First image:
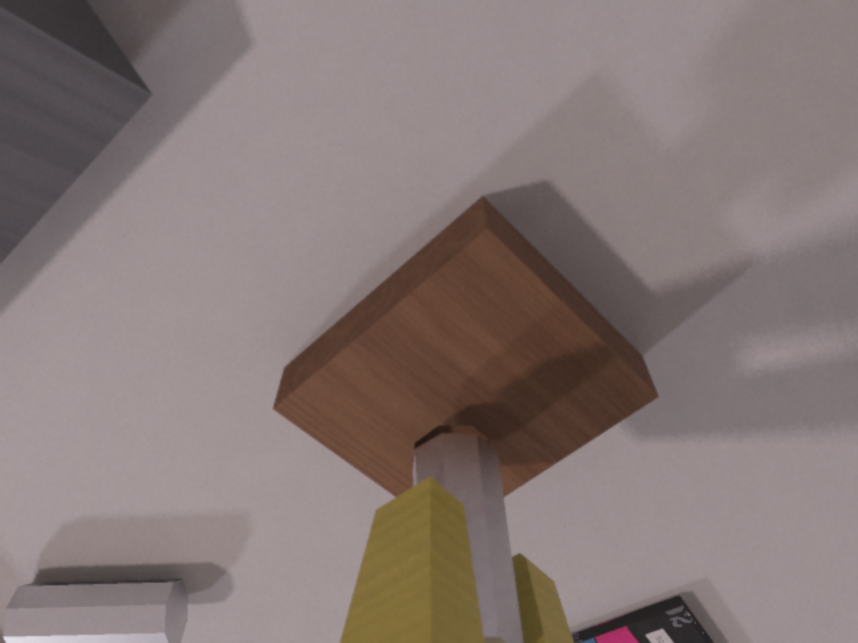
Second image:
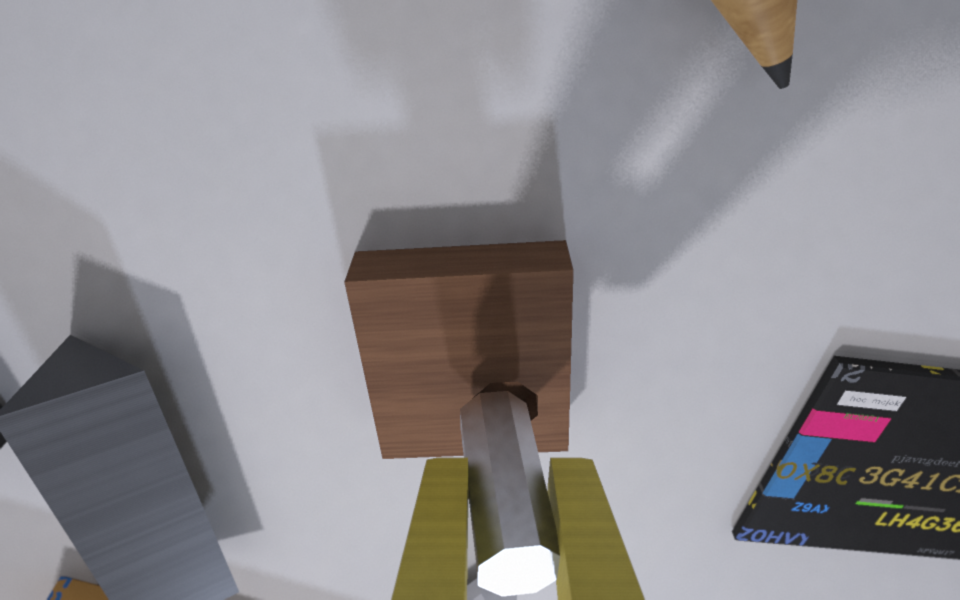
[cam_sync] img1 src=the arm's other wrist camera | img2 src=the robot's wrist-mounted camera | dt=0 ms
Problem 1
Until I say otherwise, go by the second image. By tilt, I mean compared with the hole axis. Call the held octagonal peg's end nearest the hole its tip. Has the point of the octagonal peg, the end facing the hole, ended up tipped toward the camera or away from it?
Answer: Toward the camera

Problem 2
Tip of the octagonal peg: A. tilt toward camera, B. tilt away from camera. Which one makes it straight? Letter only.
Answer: B

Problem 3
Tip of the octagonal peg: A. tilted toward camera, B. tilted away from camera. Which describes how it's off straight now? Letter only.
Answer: A

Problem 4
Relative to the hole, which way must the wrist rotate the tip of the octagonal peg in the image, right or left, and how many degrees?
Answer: Right, 6 degrees

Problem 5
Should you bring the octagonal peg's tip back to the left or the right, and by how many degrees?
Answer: The right, 6°

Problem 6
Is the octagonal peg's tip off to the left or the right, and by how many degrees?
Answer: The left, 6°

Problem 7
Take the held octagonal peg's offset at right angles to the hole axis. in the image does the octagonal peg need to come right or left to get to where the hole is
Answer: right

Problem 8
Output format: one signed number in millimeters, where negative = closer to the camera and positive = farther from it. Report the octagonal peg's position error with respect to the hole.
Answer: -2

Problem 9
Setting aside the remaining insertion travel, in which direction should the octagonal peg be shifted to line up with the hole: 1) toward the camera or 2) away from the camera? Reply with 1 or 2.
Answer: 2
